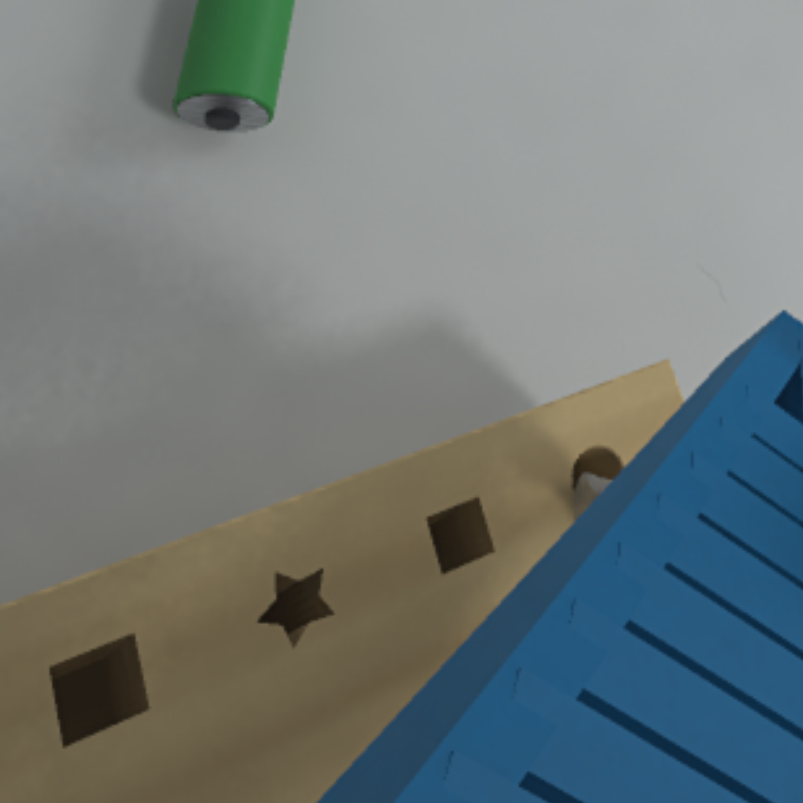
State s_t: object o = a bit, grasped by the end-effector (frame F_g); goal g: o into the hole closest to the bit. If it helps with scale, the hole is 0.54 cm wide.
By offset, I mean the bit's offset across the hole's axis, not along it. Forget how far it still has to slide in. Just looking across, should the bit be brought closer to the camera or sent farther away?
farther away

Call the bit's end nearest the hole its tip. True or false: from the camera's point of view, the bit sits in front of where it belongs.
True

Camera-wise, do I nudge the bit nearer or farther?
farther

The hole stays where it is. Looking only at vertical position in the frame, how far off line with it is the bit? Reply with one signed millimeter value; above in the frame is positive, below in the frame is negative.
-1.4 mm

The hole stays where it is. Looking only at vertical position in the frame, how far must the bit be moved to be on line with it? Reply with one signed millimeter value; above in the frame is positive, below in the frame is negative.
+1.4 mm

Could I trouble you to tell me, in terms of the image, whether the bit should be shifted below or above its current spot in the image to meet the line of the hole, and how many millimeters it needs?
Above, 1.4 mm
